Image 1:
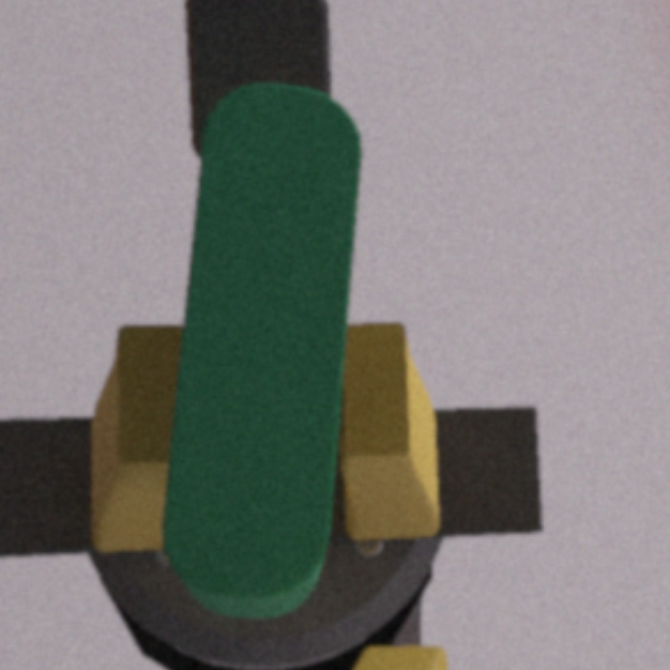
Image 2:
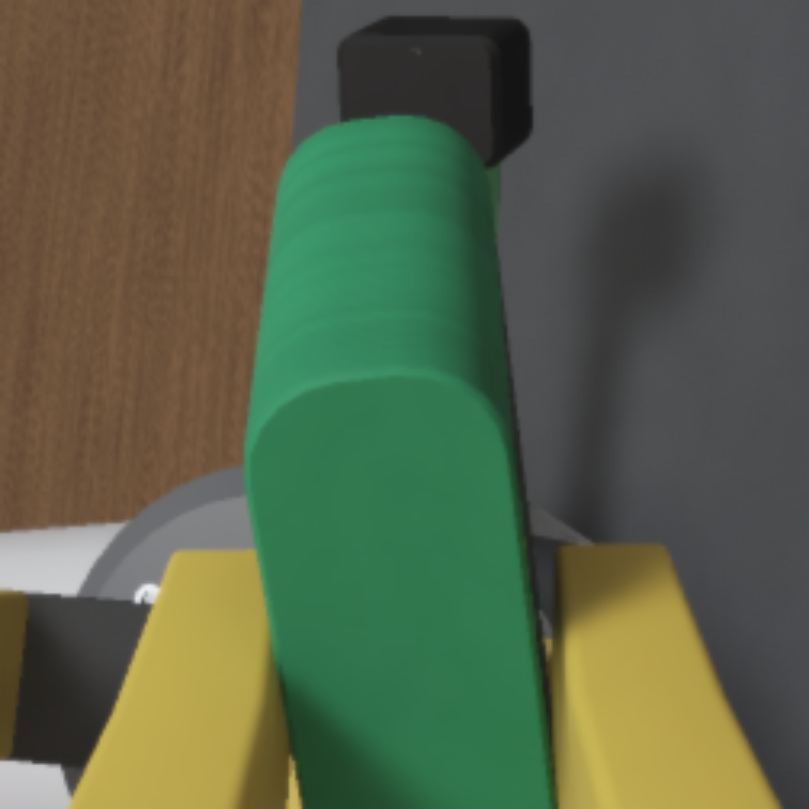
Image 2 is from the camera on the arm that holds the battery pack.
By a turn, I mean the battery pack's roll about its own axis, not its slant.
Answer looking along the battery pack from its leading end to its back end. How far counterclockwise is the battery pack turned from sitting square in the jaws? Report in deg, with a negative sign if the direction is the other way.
-6
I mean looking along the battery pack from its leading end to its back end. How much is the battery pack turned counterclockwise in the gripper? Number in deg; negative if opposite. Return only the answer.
-6
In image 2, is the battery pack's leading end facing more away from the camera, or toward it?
Away
